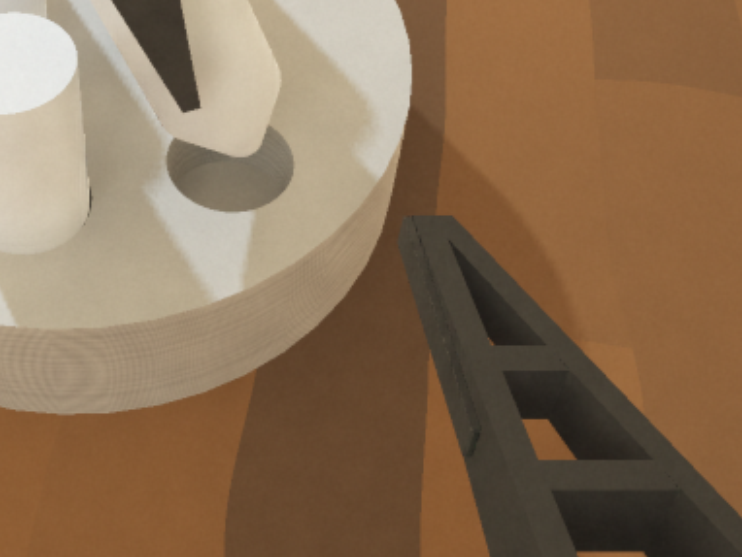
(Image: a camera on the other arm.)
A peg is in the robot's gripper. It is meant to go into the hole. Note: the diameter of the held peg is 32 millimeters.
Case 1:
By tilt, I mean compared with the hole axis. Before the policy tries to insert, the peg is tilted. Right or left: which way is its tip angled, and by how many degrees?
Right, 21 degrees
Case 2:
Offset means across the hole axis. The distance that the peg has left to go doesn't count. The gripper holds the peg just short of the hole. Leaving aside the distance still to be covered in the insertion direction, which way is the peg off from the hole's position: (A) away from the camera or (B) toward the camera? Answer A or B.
B
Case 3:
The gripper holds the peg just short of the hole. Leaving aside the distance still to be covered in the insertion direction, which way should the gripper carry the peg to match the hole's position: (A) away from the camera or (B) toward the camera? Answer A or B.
A
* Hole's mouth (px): (229, 161)
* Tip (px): (244, 142)
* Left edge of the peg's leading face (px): (226, 146)
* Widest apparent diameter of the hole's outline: 128 px
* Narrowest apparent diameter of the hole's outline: 98 px
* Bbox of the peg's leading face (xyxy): [226, 128, 262, 157]
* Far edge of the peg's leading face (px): (245, 129)
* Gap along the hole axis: 9 mm
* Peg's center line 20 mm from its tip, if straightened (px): (247, 89)
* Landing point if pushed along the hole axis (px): (242, 166)
